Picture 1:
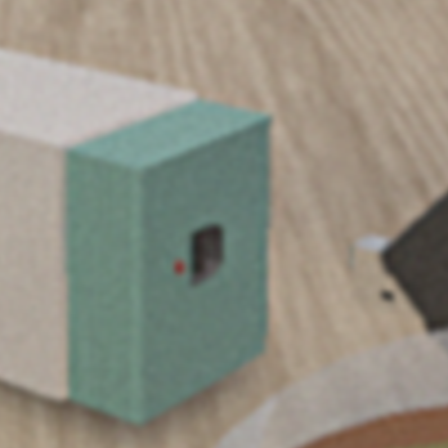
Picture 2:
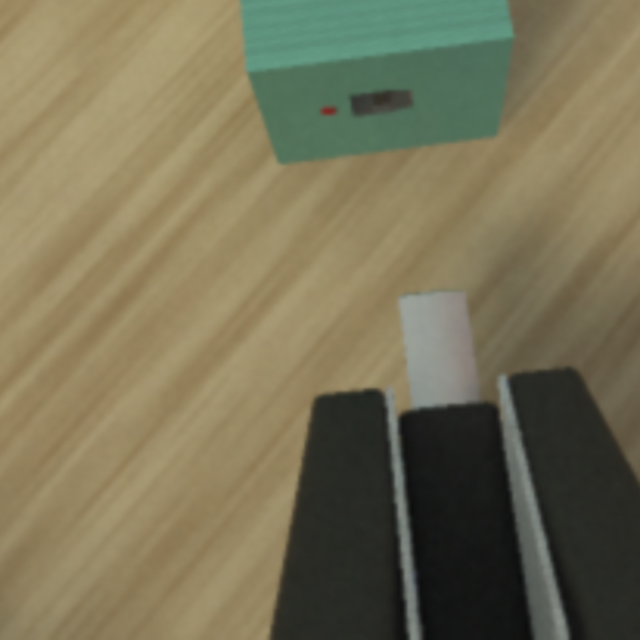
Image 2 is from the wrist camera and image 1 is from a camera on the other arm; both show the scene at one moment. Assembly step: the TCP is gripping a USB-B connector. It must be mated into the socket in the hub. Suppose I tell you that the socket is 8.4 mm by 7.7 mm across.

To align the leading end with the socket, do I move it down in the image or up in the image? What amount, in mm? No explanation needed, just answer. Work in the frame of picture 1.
4.3 mm down

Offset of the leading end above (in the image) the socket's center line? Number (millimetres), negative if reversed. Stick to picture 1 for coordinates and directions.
4.3
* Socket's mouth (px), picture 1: (207, 253)
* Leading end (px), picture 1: (366, 265)
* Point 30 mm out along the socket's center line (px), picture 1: (390, 306)
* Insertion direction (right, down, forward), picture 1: [-0.79, -0.18, 0.59]
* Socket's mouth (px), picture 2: (382, 102)
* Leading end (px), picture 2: (431, 298)
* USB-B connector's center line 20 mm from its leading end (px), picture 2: (457, 493)
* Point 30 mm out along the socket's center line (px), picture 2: (417, 356)
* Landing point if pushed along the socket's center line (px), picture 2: (400, 90)
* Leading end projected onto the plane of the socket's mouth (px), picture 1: (217, 223)

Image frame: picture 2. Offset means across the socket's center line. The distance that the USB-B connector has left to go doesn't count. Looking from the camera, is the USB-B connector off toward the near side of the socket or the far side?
Near side

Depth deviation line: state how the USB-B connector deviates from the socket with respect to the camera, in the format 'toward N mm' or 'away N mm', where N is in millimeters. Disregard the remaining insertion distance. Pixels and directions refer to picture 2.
toward 3.6 mm
